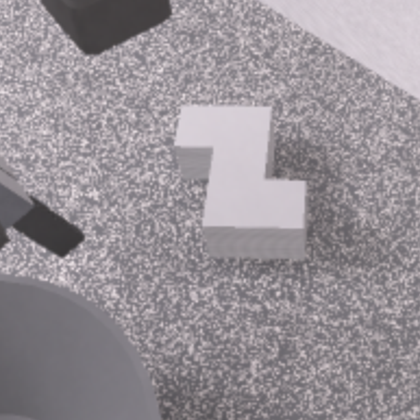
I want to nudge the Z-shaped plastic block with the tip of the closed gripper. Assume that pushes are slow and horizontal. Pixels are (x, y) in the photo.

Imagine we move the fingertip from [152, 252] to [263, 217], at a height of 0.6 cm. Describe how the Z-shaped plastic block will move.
It slides, and turns counterclockwise by about 35° (seen from above).
